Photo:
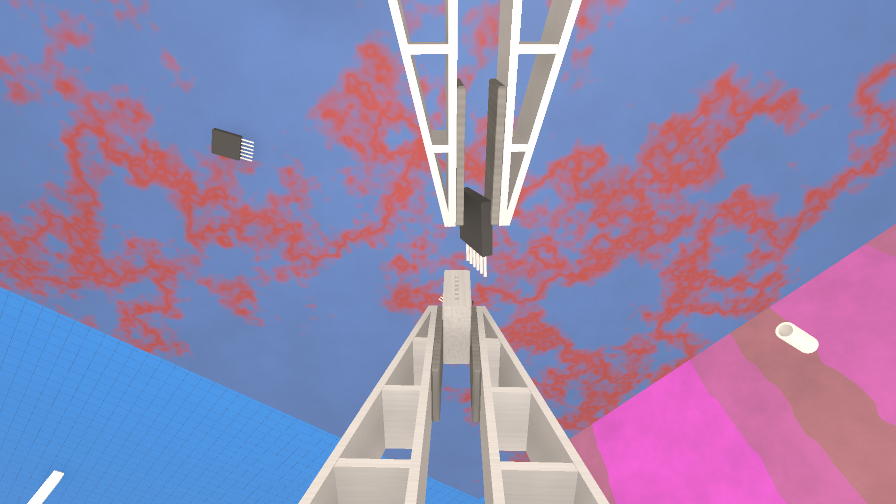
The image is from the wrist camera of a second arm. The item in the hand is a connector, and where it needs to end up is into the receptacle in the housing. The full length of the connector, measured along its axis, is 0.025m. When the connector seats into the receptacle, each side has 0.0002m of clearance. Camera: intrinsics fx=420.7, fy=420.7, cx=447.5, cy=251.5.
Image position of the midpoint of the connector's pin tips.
(476, 268)
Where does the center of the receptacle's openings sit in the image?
(457, 287)
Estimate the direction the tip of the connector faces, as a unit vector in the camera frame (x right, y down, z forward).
[0.05, 0.90, 0.43]
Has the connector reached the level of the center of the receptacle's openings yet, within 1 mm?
No
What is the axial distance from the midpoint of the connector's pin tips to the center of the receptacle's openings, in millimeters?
6.6 mm
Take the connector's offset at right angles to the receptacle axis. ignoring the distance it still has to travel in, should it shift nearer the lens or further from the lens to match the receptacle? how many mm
nearer the lens, 1.6 mm
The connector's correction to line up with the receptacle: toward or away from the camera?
Toward
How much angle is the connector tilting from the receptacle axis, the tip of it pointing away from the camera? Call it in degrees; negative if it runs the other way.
-3
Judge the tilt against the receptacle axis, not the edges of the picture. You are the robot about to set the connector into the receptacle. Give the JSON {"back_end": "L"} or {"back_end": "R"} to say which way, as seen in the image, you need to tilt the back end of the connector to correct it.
{"back_end": "R"}
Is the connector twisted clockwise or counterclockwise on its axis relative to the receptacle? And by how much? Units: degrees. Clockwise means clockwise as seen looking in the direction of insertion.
Counterclockwise, 24°
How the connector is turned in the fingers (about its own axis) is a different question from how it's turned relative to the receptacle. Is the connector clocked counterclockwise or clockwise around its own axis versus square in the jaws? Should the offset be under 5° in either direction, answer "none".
Counterclockwise
